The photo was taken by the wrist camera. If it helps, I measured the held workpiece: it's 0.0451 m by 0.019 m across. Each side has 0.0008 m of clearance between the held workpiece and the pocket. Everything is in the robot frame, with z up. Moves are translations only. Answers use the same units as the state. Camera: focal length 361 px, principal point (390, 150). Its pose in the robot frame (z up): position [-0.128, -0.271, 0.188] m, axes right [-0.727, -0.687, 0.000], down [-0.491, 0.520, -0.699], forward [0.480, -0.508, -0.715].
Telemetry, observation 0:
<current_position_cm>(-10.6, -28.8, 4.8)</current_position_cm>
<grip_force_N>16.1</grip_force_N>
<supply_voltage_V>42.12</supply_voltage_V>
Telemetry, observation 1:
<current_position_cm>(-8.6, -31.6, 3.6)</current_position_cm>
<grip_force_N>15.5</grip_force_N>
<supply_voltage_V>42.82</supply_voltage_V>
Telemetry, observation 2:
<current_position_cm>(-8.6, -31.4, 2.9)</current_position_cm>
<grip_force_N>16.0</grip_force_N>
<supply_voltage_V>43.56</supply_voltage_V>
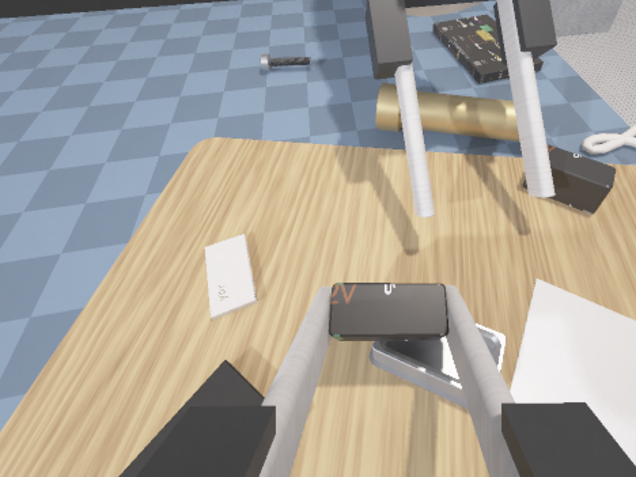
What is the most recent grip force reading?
16.0 N
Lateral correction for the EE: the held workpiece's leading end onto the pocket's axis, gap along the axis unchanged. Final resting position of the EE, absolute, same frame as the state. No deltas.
(-10.9, -32.3, 2.9)
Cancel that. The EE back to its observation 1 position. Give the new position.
(-8.6, -31.6, 3.6)
